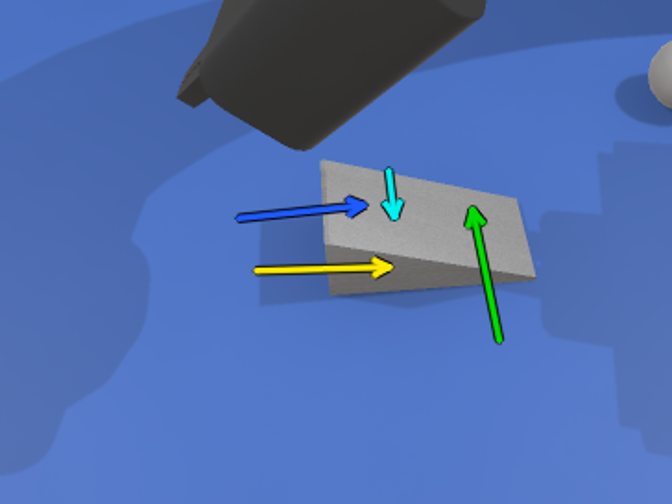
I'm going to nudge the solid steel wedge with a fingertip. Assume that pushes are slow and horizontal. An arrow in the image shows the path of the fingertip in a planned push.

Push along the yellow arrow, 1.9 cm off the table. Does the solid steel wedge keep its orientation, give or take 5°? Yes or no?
No
